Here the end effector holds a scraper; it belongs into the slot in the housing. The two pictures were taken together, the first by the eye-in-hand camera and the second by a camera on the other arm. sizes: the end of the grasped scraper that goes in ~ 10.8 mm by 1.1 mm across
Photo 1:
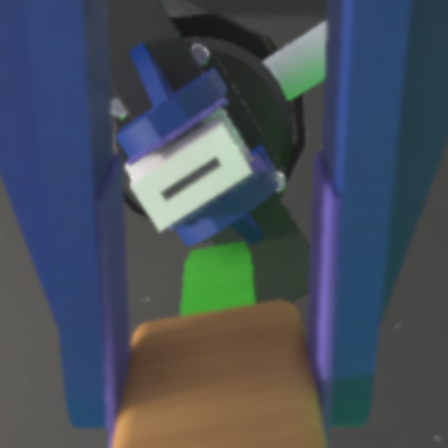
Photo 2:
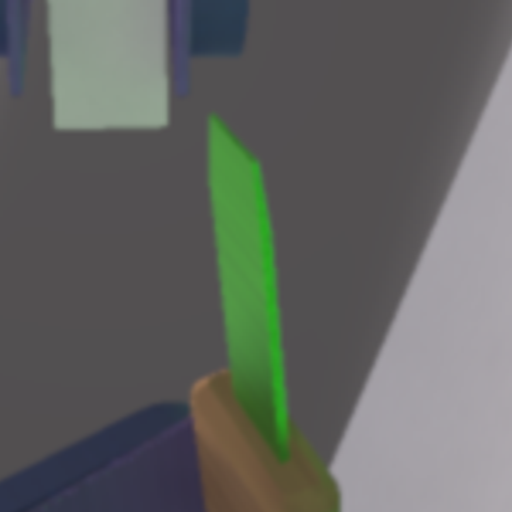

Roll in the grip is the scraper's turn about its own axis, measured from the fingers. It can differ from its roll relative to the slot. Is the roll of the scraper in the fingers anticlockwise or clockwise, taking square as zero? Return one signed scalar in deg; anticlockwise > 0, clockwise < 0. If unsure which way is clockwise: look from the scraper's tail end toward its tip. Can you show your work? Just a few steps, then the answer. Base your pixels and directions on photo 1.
Across its tip, its midline runs from (192, 251) to (243, 242)
Square in the fingers, that would run from (191, 247) to (244, 247)
So it's rolled about 10° anticlockwise
Answer: +10
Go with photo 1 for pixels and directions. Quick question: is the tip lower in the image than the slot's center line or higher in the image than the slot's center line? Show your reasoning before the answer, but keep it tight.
Tip at (217, 247), slot at (190, 179)
Gap along the axis ≈ 8.2 mm
Pushed straight in, it lands at (216, 238)
Its miss has a component of 59.9 px toward the bottom of the picture
Scale that way ≈ 5.67 px/mm
Offset = 59.9 / 5.67 = 10.6 mm
Answer: Lower
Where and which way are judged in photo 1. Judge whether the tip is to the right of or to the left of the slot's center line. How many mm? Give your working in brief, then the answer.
Tip at (217, 247), slot at (190, 179)
Gap along the axis ≈ 8.2 mm
Pushed straight in, it lands at (216, 238)
Its miss has a component of 25.4 px to the right
Scale that way ≈ 5.68 px/mm
Offset = 25.4 / 5.68 = 4.5 mm
Answer: 4.5 mm right
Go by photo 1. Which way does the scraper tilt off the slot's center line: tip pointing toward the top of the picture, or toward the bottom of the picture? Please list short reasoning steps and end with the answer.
Tip at (217, 247)
50 mm back along its center line: (218, 366)
If it were straight, that would be at (231, 319)
The difference has a component of 47.8 px toward the bottom of the picture
At about 7.6 px/mm, that's 47.8 / 7.6 = 6.3 mm
Its tail end leans asin(6.3 / 50) = 7° that way, so its tip points toward the top of the picture
Answer: Up
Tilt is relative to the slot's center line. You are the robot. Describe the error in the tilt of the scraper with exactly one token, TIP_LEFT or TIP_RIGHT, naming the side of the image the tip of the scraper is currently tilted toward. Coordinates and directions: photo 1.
TIP_RIGHT
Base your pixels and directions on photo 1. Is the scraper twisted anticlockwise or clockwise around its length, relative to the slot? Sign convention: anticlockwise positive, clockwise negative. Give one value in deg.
-22
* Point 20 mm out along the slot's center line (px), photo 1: (192, 194)
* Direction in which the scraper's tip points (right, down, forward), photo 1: [0.01, -0.43, 0.90]
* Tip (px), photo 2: (232, 137)
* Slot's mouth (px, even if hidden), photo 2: (110, 74)
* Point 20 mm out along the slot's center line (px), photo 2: (117, 256)
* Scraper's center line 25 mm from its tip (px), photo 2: (251, 332)
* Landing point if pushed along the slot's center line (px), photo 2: (233, 61)
